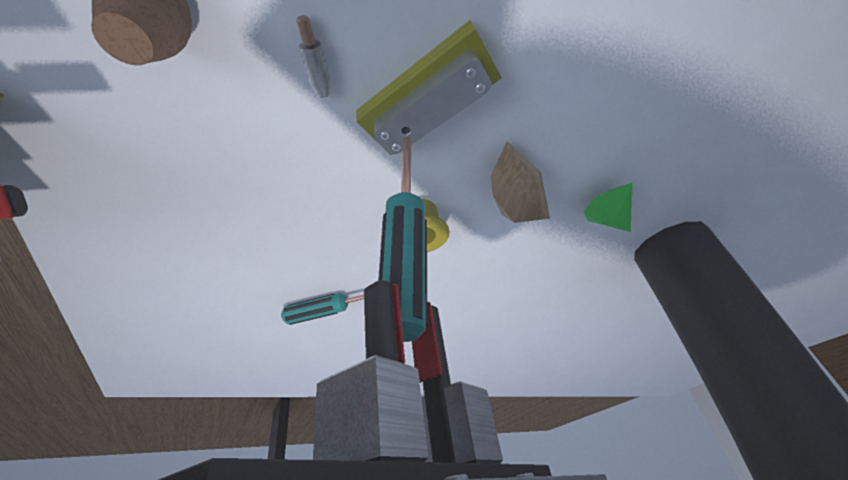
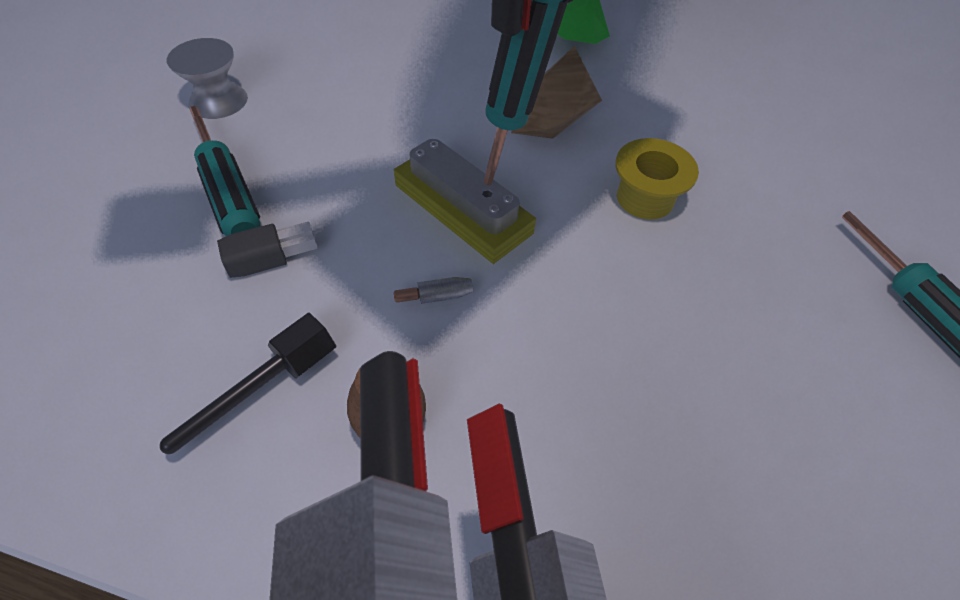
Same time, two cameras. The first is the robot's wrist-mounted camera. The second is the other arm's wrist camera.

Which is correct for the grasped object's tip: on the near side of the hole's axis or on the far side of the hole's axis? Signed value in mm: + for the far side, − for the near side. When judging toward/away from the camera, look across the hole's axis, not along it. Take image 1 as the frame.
0
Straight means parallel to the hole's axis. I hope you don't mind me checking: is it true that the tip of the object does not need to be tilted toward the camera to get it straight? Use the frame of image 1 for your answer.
Yes
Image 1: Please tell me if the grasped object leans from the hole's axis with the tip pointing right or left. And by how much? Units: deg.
8.0° right
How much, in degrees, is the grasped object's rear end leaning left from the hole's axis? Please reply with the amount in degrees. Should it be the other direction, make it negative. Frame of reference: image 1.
8.0
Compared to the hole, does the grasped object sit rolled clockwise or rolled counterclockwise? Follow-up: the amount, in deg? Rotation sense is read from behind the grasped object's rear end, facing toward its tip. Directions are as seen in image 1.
2.7° counterclockwise
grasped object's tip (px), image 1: [407, 139]
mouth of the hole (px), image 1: [405, 131]
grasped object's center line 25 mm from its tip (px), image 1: [406, 177]
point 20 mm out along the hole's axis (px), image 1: [410, 156]
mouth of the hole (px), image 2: [487, 193]
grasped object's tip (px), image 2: [487, 182]
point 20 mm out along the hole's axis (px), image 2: [489, 159]
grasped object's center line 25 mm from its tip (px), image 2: [498, 142]
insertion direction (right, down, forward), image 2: [-0.03, 0.57, 0.82]
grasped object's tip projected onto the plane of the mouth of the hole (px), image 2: [487, 193]
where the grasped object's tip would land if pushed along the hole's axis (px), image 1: [406, 131]
